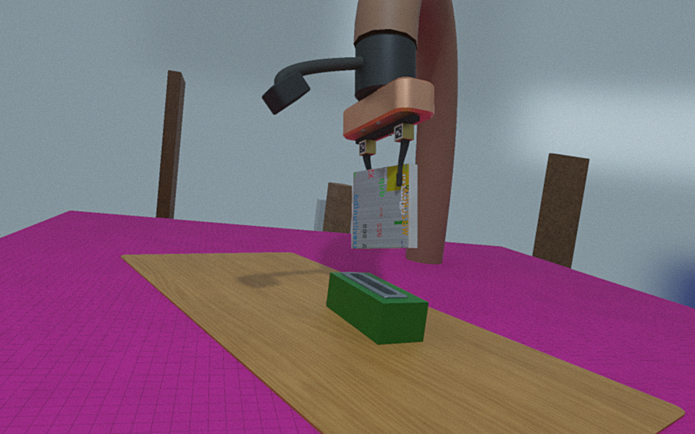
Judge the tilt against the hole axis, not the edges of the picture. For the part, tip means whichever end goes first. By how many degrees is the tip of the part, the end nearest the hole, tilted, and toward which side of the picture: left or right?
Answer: 7° to the right

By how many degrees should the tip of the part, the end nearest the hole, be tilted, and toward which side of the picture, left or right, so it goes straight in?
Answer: 7° to the left

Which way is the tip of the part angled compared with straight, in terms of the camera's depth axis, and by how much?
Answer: Toward the camera, 11°

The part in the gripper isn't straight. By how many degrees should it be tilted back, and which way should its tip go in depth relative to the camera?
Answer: 11°, tip away from the camera

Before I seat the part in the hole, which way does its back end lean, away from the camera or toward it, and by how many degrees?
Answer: Away from the camera, by 11 degrees.

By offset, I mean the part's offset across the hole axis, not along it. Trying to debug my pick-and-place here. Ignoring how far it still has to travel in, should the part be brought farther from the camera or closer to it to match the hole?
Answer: Closer

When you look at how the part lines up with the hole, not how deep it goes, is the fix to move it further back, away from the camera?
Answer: No

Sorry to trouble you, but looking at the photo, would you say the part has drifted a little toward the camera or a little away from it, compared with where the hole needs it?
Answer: away

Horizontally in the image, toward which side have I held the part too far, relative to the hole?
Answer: The right.
